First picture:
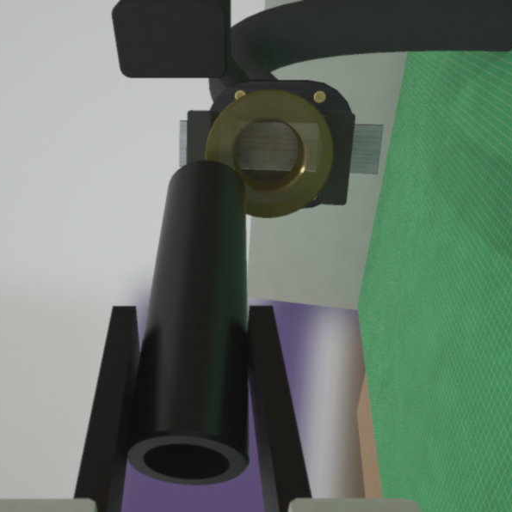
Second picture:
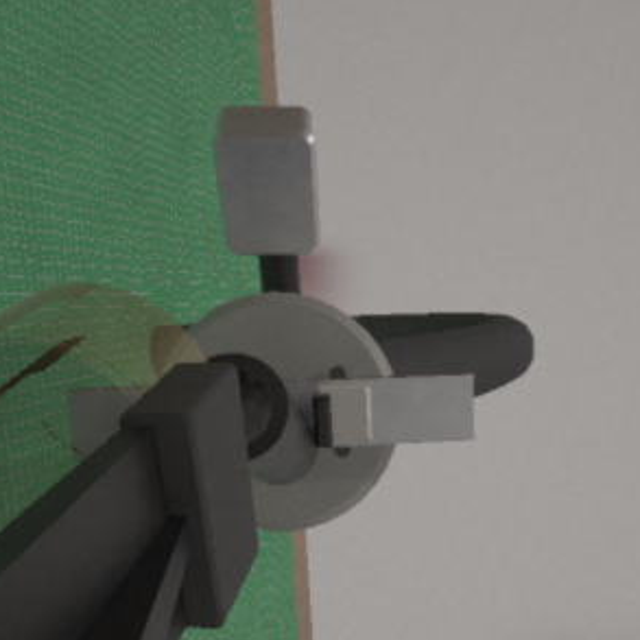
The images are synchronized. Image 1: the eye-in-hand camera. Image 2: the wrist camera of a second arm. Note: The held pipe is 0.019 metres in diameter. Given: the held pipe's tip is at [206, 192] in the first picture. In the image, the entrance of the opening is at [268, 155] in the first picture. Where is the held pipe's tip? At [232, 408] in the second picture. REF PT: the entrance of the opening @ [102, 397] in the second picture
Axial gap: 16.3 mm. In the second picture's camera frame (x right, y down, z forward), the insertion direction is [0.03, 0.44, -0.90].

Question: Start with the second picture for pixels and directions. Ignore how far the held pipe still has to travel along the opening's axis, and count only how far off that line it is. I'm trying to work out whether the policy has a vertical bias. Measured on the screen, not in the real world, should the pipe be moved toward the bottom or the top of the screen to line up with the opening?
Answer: Top

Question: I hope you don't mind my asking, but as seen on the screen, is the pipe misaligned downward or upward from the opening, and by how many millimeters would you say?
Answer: Downward, 8.1 mm

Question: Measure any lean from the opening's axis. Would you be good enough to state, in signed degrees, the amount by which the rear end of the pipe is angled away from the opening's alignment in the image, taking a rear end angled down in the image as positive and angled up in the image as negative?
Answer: +30°

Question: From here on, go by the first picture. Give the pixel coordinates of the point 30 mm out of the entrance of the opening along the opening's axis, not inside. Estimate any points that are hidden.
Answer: [271, 165]

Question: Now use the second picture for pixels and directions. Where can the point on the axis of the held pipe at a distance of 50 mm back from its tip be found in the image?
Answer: [271, 440]

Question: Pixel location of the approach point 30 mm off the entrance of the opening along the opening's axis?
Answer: [159, 339]

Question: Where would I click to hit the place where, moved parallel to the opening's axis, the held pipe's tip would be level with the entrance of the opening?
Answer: [210, 446]

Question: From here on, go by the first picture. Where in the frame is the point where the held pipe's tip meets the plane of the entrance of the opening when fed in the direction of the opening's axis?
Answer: [212, 184]

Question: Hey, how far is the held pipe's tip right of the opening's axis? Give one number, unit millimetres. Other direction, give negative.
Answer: -14.9

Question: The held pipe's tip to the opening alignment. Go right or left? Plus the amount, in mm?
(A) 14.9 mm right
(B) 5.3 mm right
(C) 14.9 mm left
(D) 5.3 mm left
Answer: A

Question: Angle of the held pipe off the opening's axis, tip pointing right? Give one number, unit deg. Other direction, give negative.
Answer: -2

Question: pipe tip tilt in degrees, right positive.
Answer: -2
